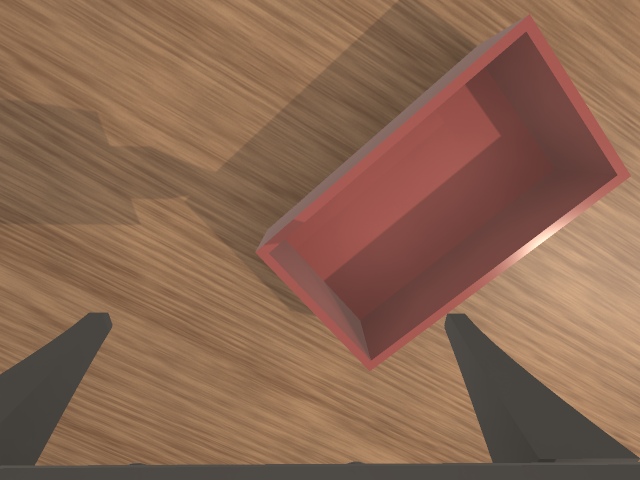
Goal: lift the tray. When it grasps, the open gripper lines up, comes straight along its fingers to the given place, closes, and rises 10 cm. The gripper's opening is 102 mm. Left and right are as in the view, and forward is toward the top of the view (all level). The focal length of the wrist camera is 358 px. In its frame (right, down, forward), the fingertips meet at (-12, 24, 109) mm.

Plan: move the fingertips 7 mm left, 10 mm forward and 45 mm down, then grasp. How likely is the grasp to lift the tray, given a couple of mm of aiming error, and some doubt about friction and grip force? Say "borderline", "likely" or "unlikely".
borderline

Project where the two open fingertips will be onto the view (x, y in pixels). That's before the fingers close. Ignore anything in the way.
(149, 245) and (393, 247)
